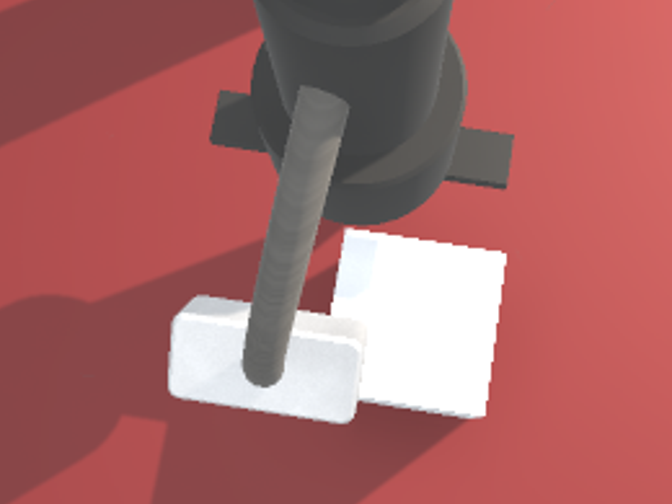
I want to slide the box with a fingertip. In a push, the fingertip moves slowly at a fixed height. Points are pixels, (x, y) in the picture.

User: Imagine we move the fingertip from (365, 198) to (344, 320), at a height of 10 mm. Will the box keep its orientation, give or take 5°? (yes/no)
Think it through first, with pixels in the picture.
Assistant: In the picture, it goes mostly down.
The center of mass is at (411, 328). Projected to the push's height, it's at (409, 332).
The push's line passes left of the center of mass.
Pushing down, left of the center of mass, turns it counterclockwise.
Answer: no
